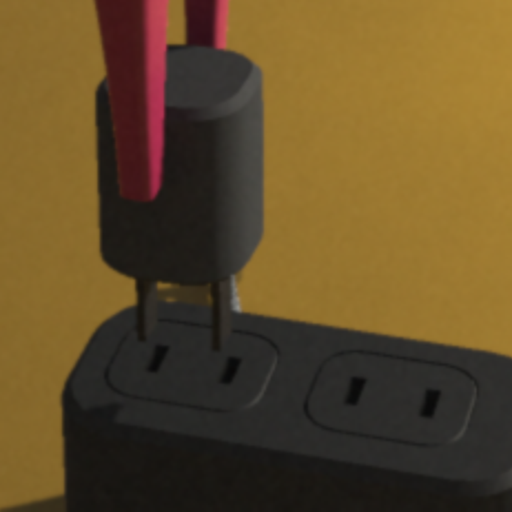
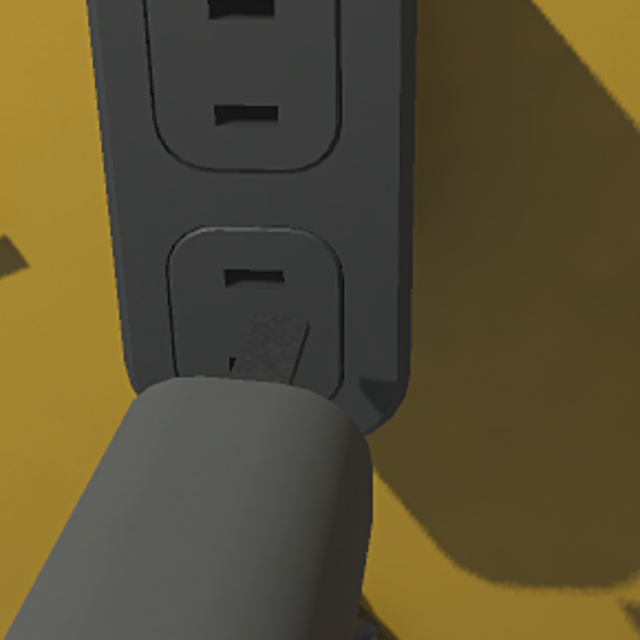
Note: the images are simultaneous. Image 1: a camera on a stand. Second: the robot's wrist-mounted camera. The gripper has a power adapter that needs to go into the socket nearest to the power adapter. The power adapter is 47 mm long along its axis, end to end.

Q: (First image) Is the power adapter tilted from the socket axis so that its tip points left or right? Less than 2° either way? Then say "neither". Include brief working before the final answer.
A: Tip at (184, 337)
30 mm back along its center line: (181, 174)
If it were straight, that would be at (183, 182)
The difference has a component of 1.7 px left
At about 6.32 px/mm, that's 1.7 / 6.32 = 0.3 mm
Its tail end leans asin(0.3 / 30) = 1° that way, so its tip points right
Answer: neither
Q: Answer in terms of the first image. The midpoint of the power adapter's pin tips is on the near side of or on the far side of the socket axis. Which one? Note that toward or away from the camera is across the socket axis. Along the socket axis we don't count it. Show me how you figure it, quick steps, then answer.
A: The first image: tip at (184, 337), socket at (192, 364)
The second image: tip at (284, 366), socket at (256, 323)
Let g be the gap along the axis, d the offset away from the first image's camera, and s the offset to the right in the first image
s ≈ -1.3 mm
In the first image it looks 4.3 mm out along the axis: 0.8 g + 0.6 d = 4.3
In the second image it looks 4.5 mm across the axis (right is positive): -0.83 d - 0.55 s = 4.5
Solving: g = 8.8 mm, d = -4.6 mm
Answer: near side
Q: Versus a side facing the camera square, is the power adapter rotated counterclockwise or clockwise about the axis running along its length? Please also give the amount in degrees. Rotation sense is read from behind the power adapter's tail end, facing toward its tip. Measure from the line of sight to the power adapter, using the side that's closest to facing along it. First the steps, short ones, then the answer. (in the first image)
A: Across its tip, its midline runs from (143, 332) to (226, 343)
Square to the camera, that would run from (141, 339) to (228, 336)
So it's rolled about 18° clockwise
Answer: 18° clockwise
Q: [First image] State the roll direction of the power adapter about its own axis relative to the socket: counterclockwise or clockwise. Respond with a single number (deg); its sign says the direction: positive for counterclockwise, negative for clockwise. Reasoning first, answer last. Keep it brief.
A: Across its tip, its midline runs from (143, 332) to (226, 343)
Matched to the socket, that would run from (143, 332) to (226, 343)
So it's rolled about 0°
Answer: 0
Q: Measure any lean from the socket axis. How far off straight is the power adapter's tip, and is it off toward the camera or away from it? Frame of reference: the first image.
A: 5°, toward the camera
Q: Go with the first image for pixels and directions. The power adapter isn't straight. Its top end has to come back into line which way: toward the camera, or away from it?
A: toward
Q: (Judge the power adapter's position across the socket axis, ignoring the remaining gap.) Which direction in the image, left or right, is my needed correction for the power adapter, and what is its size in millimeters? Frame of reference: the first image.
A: Right, 1.3 mm
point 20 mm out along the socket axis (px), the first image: (191, 264)
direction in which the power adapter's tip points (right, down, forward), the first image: [-0.02, 0.94, 0.34]
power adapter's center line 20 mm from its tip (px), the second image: (241, 496)
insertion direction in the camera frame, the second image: [0.06, -0.34, 0.94]
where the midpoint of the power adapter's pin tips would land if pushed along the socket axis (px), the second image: (294, 323)
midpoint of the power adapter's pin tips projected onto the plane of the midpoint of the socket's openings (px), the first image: (185, 381)
